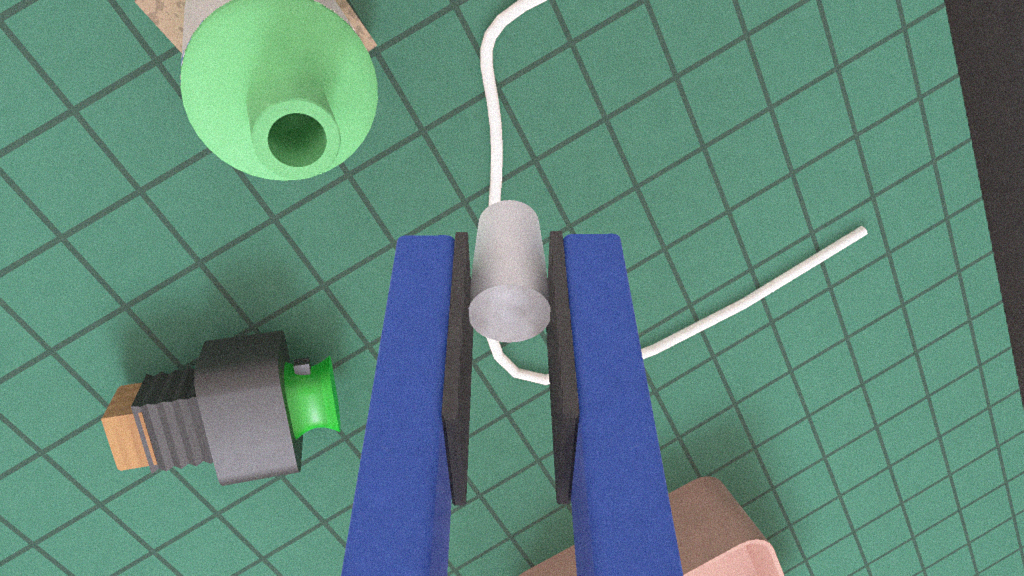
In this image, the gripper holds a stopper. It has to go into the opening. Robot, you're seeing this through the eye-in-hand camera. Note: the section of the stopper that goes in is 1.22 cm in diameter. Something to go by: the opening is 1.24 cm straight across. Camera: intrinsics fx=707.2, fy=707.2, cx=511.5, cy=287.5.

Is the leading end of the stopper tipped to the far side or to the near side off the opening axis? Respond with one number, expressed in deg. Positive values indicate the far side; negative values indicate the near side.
-2
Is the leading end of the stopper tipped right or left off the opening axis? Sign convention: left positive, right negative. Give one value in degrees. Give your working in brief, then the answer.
Leading end at [508, 224]
20 mm back along its center line: [509, 304]
If it were straight, that would be at [552, 284]
The difference has a component of 46.1 px left
At about 6.37 px/mm, that's 46.1 / 6.37 = 7.2 mm
Its tail end leans asin(7.2 / 20) = 21° that way, so its leading end points right
So: -21
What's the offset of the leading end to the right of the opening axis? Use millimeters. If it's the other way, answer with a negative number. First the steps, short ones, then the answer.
Leading end at [508, 224], opening at [297, 140]
Gap along the axis ≈ 48.4 mm
Pushed straight in, it lands at [437, 125]
Its miss has a component of 131.4 px right
Scale that way ≈ 4.49 px/mm
Offset = 131.4 / 4.49 = 29.3 mm
So: 29.3
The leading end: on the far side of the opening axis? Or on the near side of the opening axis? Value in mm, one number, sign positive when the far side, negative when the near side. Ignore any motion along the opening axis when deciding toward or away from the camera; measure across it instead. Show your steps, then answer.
Leading end at [508, 224], opening at [297, 140]
Gap along the axis ≈ 48.4 mm
Pushed straight in, it lands at [437, 125]
Its miss has a component of 47.0 px to the far side
Scale that way ≈ 4.27 px/mm
Offset = 47.0 / 4.27 = 11.0 mm
So: 11.0
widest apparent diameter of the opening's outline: 59 px
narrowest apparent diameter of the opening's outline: 54 px
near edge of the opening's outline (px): [283, 115]
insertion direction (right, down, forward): [-0.34, -0.54, 0.77]
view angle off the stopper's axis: 39°
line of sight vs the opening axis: 22°
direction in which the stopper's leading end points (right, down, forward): [-0.01, -0.69, 0.72]
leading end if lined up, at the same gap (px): [329, 252]
